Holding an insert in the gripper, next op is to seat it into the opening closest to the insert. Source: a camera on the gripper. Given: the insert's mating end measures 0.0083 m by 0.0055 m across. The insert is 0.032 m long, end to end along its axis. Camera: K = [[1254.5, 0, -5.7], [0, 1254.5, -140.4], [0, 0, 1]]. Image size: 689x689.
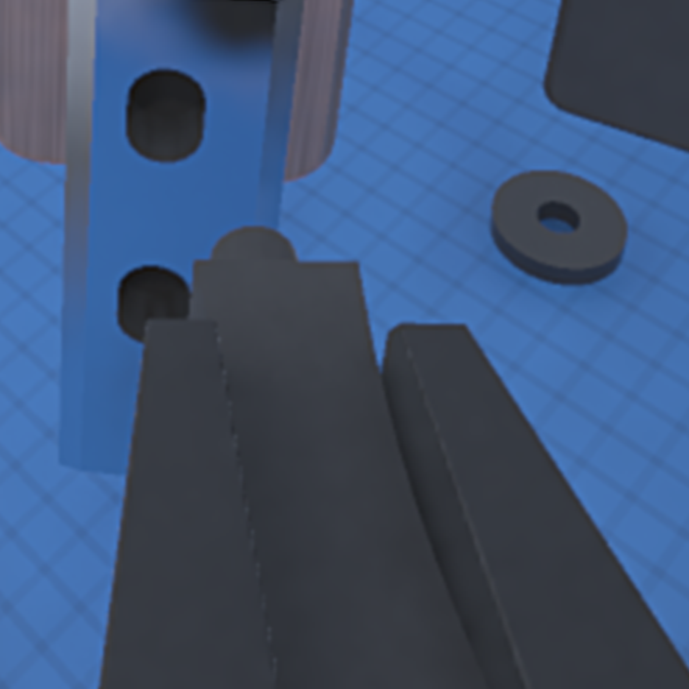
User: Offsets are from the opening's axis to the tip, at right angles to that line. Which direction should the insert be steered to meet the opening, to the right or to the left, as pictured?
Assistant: It should be steered to the left.
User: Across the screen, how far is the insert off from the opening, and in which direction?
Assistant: 6 mm to the right
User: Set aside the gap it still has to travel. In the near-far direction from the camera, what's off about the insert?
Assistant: It's too far from the camera.
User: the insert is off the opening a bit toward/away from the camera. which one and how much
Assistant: away, 1 mm
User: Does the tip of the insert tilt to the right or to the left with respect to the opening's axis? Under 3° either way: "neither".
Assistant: Left
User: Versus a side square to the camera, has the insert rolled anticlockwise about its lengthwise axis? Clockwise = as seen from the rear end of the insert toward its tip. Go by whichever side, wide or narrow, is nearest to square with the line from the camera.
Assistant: No
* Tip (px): [250, 272]
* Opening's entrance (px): [165, 116]
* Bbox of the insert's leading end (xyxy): [207, 226, 293, 317]
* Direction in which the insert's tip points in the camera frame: [0.02, -0.44, 0.90]
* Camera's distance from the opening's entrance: 9.6 cm
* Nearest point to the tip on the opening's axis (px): [160, 256]
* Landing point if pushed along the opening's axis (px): [241, 129]
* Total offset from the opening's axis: 6 mm
